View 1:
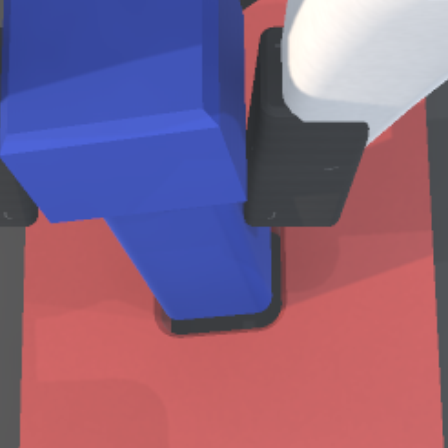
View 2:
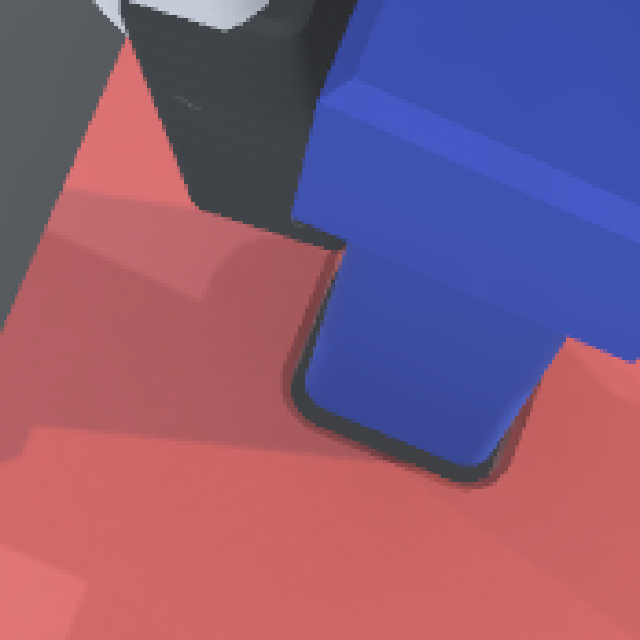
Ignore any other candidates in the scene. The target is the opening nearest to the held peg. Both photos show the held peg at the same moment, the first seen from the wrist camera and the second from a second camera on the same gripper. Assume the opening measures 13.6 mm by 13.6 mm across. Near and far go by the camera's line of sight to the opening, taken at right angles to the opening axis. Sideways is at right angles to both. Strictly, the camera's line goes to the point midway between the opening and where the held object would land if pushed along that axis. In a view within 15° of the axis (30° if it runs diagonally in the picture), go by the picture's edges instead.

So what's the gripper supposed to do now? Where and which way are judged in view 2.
It's lined up and straight, so guide it straight in.
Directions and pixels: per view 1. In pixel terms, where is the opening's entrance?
(219, 271)
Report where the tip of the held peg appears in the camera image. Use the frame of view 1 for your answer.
(217, 264)
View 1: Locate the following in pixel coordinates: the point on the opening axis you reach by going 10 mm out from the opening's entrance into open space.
(200, 232)
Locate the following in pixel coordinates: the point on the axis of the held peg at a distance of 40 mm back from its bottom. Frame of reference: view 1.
(115, 54)
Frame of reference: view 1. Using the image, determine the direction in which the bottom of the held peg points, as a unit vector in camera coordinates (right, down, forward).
[0.24, 0.20, 0.95]
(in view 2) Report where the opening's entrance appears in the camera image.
(423, 350)
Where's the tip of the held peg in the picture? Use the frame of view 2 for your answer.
(424, 348)
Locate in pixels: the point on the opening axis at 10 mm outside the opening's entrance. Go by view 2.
(450, 292)
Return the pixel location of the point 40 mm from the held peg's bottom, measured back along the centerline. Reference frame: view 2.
(572, 32)
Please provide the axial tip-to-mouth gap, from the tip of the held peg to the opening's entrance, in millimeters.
1.1 mm
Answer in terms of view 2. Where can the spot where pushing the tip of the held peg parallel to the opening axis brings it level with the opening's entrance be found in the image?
(422, 354)
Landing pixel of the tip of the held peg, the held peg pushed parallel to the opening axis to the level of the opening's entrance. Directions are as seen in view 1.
(219, 268)
